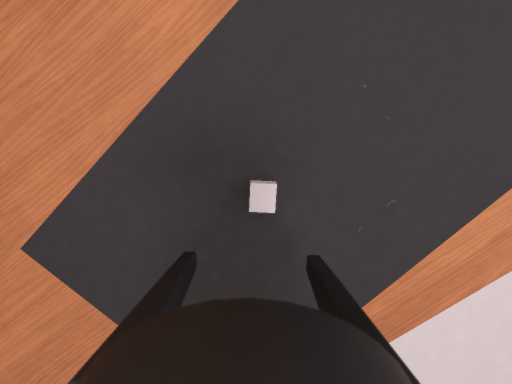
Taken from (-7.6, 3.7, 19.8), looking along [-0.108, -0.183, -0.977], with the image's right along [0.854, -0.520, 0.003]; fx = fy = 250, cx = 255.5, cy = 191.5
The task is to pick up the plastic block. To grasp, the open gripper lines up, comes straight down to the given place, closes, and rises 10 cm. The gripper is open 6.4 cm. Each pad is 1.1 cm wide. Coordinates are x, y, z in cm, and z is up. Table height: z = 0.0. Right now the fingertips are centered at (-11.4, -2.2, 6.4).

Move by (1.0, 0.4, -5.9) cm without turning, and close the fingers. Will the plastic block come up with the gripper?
No.

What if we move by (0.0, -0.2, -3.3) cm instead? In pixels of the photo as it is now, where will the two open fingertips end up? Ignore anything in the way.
(209, 239) and (298, 242)

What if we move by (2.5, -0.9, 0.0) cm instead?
(241, 250) and (351, 253)
